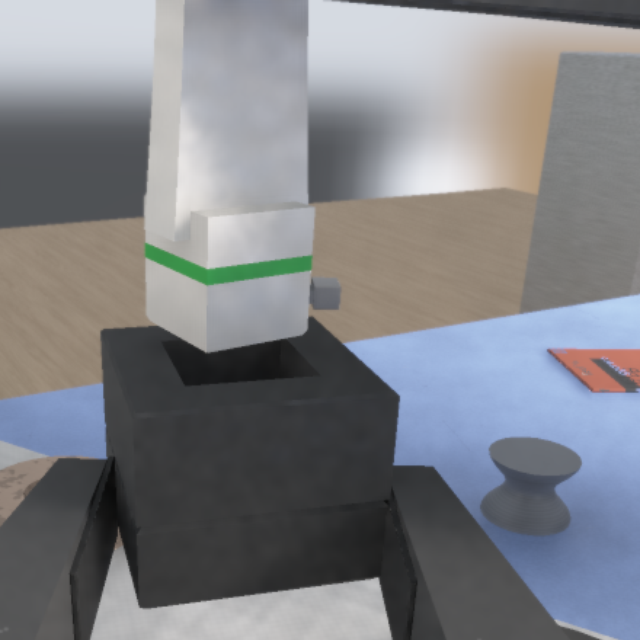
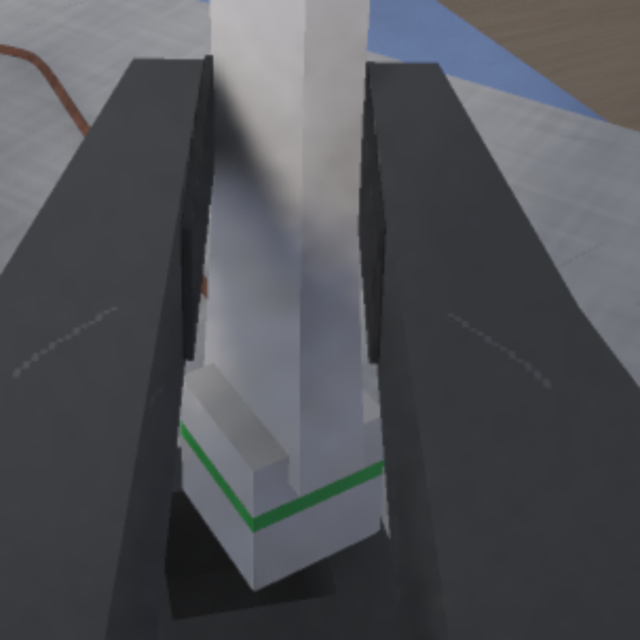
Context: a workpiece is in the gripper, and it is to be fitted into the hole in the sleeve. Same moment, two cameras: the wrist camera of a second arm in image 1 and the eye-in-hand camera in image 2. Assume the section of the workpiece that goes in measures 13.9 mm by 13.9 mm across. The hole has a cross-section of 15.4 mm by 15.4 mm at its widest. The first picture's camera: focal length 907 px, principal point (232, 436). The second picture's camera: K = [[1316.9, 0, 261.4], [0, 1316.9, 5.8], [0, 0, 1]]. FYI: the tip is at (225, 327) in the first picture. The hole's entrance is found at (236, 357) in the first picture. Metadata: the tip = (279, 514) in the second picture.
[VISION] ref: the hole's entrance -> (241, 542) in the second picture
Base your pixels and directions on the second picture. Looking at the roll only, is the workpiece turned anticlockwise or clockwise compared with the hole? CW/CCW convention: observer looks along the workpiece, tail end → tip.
Anticlockwise
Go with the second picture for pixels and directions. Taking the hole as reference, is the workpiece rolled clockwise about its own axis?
No
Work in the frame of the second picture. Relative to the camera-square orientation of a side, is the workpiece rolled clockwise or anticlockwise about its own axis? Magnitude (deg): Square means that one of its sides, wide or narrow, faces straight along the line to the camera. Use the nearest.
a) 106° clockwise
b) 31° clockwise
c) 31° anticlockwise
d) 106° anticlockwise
c
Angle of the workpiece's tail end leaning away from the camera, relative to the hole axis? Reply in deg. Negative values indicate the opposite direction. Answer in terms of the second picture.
-1
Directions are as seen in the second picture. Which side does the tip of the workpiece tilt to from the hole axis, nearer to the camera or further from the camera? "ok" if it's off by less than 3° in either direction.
ok
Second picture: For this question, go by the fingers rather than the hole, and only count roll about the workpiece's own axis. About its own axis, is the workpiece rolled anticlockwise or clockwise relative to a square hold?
Anticlockwise
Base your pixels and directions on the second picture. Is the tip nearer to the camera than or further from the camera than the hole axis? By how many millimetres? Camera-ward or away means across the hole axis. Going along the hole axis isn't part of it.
Further, 1 mm
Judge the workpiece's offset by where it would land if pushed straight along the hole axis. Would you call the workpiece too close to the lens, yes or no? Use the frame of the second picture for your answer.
No
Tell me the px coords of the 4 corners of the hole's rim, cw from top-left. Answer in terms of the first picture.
(160, 341), (281, 333), (320, 375), (185, 386)
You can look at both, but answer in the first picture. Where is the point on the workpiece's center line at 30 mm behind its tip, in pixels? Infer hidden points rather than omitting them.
(232, 55)
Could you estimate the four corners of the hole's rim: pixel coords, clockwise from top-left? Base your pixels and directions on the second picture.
(152, 495), (301, 473), (337, 594), (172, 620)
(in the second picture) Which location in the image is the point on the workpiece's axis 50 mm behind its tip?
(284, 56)
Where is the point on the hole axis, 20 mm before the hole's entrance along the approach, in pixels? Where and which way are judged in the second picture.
(240, 379)
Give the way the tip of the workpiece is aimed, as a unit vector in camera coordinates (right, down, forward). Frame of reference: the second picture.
[0.00, 0.90, 0.43]
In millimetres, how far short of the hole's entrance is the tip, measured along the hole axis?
2 mm
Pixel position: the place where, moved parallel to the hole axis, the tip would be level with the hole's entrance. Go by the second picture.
(279, 532)
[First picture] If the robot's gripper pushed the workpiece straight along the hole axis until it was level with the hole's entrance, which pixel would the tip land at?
(225, 347)
